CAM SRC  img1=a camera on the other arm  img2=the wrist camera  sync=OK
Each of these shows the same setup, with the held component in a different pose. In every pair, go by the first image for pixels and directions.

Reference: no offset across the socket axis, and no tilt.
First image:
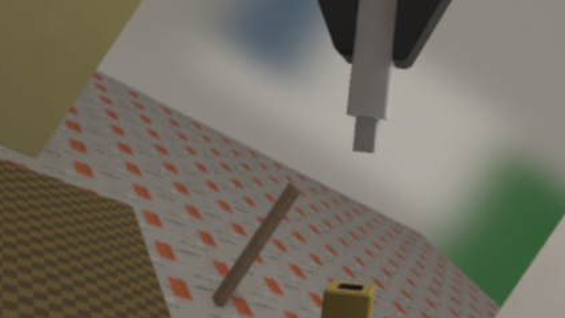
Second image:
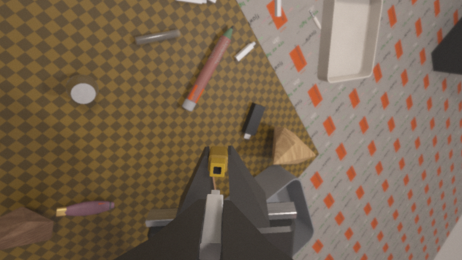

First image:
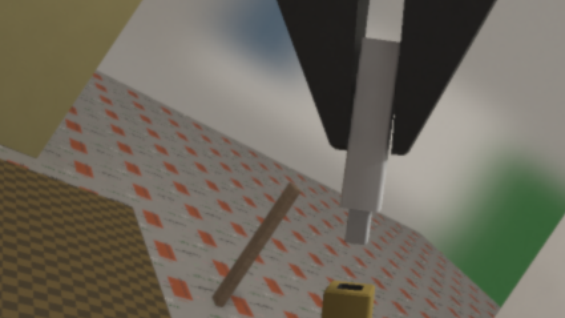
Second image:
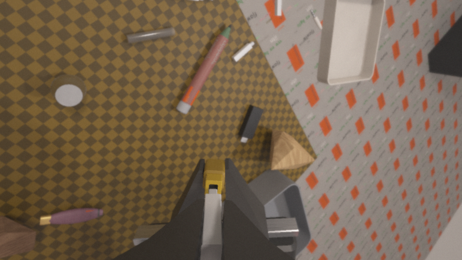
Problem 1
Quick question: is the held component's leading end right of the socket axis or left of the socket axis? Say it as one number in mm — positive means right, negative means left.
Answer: +0.2
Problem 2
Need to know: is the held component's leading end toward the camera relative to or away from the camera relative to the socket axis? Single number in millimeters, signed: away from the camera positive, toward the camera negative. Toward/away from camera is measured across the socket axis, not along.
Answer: +2.3
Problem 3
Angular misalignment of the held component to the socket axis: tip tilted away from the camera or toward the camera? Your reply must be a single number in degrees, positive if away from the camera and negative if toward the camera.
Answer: +1
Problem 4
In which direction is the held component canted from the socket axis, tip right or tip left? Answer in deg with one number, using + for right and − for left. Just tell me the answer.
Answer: -2
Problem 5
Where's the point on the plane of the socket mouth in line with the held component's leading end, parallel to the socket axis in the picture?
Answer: [351, 284]
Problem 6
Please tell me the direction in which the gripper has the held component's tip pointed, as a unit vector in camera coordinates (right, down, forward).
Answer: [-0.13, 0.99, 0.00]
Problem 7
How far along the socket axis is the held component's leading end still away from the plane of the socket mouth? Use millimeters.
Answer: 7.7 mm

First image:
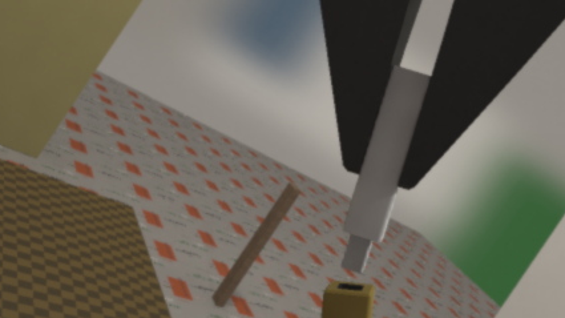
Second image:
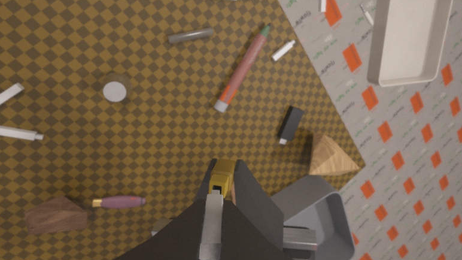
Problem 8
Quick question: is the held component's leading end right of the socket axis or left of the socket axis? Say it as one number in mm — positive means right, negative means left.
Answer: 0.0
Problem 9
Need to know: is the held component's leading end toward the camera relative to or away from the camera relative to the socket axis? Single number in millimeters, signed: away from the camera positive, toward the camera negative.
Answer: -0.1
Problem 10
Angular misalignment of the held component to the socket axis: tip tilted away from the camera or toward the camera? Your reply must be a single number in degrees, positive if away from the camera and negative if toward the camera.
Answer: 0
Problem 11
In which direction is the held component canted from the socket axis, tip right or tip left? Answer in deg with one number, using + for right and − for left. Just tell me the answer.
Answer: -11
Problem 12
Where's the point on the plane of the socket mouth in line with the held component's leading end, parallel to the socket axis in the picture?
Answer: [350, 287]
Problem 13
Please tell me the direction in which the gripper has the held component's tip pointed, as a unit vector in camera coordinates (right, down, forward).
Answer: [-0.29, 0.95, -0.04]
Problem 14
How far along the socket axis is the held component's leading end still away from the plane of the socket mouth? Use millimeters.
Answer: 3.3 mm

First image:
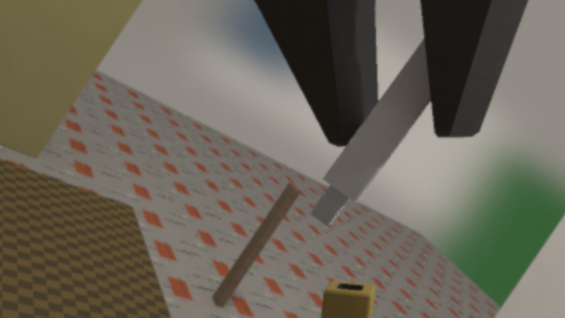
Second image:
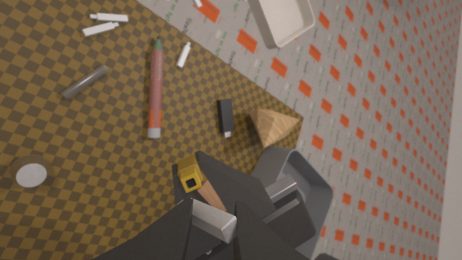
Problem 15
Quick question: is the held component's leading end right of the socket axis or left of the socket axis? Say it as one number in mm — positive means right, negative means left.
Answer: -6.5
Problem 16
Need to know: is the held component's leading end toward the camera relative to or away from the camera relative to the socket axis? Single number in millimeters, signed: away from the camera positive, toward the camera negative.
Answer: -1.9
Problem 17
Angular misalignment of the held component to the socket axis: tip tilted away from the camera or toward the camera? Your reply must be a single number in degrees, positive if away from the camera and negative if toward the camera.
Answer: +5
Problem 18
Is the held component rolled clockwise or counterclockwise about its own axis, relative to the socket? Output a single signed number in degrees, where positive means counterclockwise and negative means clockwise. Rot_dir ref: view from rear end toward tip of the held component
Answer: +2
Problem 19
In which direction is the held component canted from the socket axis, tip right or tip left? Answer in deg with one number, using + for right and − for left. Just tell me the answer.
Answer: -30
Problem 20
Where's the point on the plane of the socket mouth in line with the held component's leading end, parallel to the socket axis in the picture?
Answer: [313, 286]
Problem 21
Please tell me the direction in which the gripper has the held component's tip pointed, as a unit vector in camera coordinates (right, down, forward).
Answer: [-0.59, 0.81, 0.00]
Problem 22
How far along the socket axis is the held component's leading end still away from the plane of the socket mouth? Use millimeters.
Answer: 12.0 mm
